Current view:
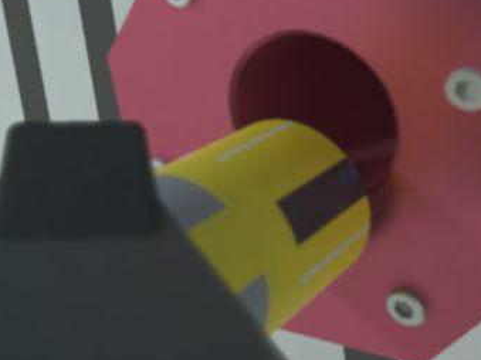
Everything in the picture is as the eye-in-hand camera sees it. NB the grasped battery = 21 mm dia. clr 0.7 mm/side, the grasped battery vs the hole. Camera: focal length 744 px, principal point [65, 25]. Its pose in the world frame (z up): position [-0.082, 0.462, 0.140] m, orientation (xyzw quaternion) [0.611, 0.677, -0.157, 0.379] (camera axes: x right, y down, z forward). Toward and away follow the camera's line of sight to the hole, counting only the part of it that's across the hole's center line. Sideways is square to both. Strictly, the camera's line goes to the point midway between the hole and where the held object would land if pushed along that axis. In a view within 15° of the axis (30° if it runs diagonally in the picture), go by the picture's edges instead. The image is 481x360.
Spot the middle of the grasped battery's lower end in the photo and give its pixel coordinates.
[290, 198]

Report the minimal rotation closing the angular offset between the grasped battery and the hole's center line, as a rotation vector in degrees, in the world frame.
[1, 6, 0]

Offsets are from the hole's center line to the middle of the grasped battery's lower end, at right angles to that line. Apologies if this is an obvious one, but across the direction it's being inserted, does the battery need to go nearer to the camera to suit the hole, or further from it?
nearer

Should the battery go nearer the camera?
Yes

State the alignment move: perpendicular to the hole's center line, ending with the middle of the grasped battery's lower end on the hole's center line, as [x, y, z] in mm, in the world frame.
[-9.9, -0.4, 0.0]

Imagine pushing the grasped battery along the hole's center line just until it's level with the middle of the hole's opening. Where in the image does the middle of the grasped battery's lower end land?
[304, 186]

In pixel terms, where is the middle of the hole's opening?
[307, 118]

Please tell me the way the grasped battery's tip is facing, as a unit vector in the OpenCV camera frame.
[0.70, -0.15, 0.70]

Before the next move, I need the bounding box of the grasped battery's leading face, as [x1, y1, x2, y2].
[220, 119, 371, 277]

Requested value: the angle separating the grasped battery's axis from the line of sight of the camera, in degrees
35°

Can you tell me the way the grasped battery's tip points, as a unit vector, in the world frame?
[0.11, -0.01, -0.99]

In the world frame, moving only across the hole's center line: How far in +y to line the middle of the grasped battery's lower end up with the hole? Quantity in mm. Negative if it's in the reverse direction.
-0.4

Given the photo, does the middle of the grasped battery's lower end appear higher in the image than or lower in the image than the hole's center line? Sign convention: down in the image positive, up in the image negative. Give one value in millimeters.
6.6

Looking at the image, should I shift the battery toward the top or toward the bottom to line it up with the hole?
Shift it toward the top of the image.

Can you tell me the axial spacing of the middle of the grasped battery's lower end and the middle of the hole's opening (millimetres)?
3.8 mm

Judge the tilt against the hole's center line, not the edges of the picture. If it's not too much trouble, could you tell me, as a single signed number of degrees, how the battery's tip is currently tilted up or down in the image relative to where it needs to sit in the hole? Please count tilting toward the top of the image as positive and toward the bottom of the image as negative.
-3°

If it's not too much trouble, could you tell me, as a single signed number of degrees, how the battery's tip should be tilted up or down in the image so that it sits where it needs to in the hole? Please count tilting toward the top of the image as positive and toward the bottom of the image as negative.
+3°

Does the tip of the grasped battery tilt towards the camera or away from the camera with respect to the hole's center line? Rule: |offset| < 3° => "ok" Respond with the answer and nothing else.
away

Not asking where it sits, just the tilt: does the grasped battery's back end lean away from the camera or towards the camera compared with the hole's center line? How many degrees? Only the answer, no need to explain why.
towards, 5°
